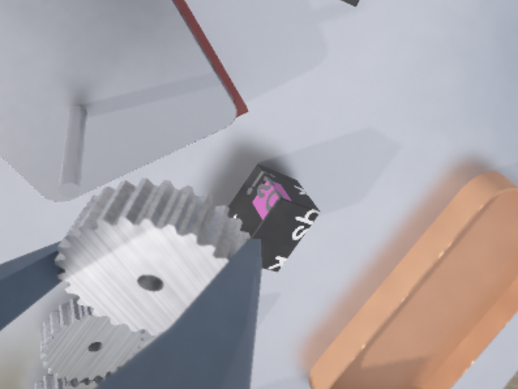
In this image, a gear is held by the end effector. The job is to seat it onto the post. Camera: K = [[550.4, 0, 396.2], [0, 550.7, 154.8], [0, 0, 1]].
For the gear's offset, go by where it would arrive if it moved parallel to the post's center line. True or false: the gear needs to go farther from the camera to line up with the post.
True
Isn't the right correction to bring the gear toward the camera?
No
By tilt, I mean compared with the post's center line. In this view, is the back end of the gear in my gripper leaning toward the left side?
Yes
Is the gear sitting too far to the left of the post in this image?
No
